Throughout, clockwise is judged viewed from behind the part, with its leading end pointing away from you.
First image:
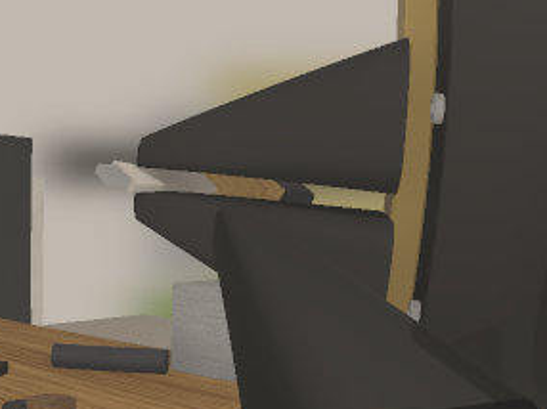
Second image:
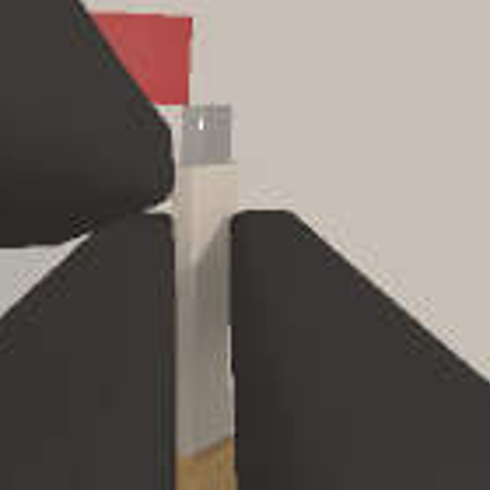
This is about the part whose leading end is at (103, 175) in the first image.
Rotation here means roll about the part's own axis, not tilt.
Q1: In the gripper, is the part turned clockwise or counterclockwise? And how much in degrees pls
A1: Counterclockwise, 29°
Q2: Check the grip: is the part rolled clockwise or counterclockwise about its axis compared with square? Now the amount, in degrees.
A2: Counterclockwise, 29°
